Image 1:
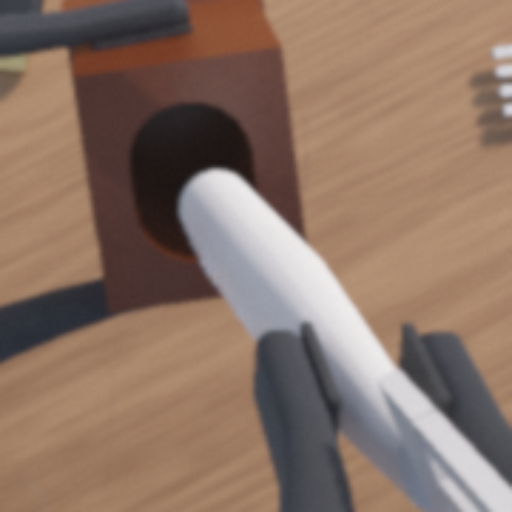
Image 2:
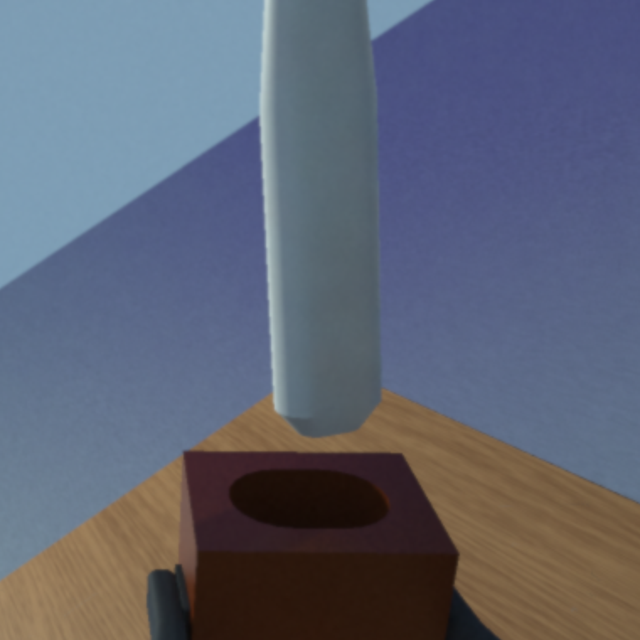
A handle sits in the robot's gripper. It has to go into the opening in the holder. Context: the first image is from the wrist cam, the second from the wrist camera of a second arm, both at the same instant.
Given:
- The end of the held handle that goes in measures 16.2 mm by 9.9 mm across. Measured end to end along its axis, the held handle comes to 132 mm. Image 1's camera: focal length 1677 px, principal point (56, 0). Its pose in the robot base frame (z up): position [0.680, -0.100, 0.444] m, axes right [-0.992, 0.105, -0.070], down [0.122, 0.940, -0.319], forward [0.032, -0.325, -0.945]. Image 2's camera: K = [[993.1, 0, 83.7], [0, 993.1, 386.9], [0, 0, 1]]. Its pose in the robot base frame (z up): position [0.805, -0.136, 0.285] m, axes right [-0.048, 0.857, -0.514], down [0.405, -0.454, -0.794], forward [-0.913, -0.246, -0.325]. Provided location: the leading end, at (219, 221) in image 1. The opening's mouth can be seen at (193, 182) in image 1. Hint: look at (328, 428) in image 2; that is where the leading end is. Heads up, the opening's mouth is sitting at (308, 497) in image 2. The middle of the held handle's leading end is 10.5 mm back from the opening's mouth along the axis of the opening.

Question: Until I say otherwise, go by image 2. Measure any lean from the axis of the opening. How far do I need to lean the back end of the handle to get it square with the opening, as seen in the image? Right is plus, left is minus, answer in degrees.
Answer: 7°
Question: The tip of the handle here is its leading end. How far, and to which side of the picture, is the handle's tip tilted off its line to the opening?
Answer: 7° to the right
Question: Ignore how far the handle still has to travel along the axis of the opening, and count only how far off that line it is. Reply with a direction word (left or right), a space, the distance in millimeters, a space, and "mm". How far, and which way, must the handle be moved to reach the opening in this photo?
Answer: left 2 mm
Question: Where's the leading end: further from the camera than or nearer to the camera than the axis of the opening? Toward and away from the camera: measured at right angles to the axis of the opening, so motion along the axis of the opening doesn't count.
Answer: further
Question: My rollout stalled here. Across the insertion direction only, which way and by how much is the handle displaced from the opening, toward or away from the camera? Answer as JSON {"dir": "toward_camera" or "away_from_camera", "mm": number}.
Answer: {"dir": "away_from_camera", "mm": 3}
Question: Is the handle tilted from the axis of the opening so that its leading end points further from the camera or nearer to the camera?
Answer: nearer
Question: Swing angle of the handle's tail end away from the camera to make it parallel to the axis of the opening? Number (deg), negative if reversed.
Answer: -5
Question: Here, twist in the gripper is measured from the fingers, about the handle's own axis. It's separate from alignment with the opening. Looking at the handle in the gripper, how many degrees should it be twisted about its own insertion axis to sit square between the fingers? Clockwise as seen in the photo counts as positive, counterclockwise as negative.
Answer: 25°
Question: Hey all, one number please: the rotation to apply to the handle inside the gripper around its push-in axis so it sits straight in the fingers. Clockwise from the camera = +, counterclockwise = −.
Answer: 25°
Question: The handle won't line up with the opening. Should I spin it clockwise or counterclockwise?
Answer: Spin it 15° clockwise.
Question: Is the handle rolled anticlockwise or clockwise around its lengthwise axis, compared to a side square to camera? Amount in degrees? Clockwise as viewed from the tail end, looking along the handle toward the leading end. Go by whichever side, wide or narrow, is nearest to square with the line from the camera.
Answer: anticlockwise, 26°
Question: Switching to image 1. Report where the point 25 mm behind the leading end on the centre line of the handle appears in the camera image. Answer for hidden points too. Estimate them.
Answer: (256, 265)
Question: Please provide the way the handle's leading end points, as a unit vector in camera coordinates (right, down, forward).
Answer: [-0.09, -0.09, 0.99]
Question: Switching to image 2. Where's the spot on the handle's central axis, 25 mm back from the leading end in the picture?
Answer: (323, 264)
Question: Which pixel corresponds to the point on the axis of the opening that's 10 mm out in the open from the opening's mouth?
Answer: (314, 438)
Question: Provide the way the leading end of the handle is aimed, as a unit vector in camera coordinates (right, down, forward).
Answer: [0.10, 0.95, 0.30]
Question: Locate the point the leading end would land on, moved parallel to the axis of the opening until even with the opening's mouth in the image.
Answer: (322, 489)
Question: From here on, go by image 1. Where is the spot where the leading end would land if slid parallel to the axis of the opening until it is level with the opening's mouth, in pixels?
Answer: (213, 196)
